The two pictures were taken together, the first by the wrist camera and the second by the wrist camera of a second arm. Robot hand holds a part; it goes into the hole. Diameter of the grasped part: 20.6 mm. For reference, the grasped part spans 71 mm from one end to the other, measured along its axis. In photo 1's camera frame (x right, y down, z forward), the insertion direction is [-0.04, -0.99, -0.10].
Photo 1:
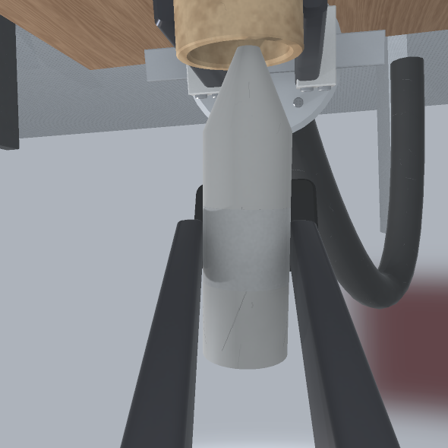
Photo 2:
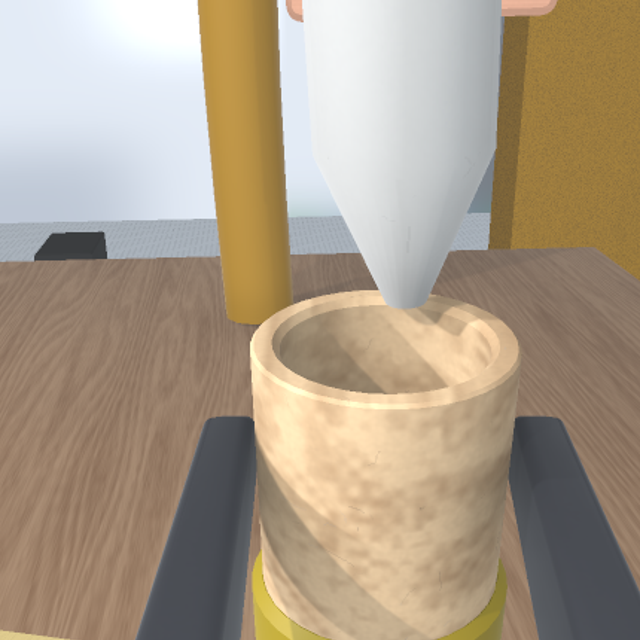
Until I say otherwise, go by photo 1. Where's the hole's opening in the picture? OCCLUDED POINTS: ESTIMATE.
(239, 55)
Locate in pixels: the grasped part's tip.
(248, 48)
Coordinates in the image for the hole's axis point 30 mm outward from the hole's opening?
(244, 178)
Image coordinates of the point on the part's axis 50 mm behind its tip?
(245, 266)
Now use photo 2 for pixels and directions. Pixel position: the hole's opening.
(385, 340)
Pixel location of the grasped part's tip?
(405, 300)
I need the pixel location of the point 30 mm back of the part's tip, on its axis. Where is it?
(401, 36)
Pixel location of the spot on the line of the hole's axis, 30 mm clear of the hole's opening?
(392, 60)
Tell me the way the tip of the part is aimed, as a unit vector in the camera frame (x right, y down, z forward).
[0.05, 0.84, 0.54]
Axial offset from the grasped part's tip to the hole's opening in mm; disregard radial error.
1 mm
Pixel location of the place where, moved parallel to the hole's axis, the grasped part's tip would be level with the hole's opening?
(405, 307)
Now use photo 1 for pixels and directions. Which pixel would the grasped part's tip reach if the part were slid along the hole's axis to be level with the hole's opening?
(248, 43)
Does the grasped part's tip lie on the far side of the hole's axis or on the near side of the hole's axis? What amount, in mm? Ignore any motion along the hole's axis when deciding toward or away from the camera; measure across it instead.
Near side, 10 mm
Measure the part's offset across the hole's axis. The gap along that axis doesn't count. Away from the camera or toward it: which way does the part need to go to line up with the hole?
away
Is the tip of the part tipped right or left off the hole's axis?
Right
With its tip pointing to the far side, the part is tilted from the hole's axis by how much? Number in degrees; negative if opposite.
-1
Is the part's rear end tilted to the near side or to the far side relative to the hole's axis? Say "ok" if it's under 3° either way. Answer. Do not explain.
ok
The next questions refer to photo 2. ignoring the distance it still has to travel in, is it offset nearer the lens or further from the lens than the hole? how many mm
further from the lens, 10 mm
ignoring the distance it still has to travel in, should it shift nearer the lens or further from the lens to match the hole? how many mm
nearer the lens, 10 mm
